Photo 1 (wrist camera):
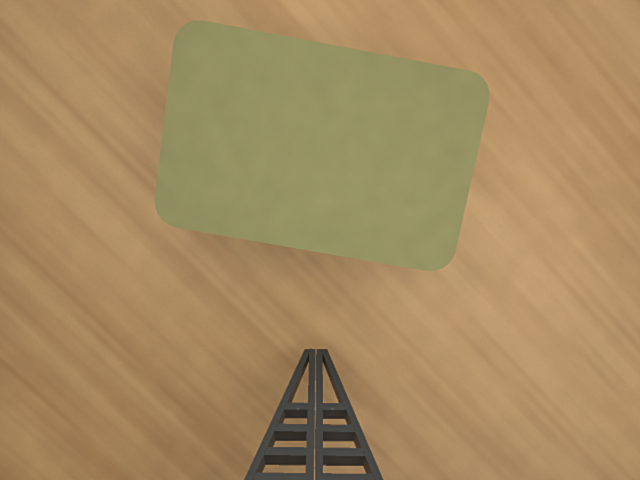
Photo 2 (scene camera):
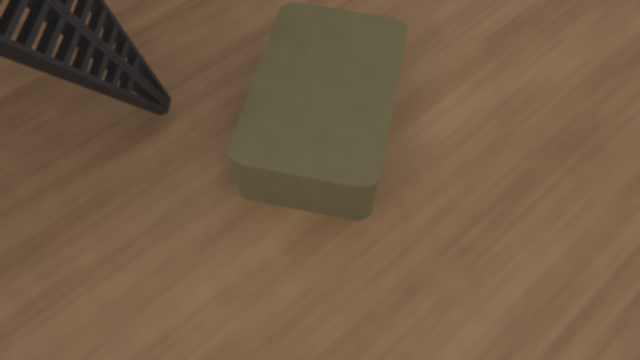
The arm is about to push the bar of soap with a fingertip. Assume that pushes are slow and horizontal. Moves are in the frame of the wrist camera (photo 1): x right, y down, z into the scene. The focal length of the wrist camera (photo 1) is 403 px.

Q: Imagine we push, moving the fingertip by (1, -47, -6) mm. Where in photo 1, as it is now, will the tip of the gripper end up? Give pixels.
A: (318, 204)

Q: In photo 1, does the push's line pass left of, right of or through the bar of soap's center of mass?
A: Through it

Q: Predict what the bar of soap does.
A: It slides along with almost no turn.
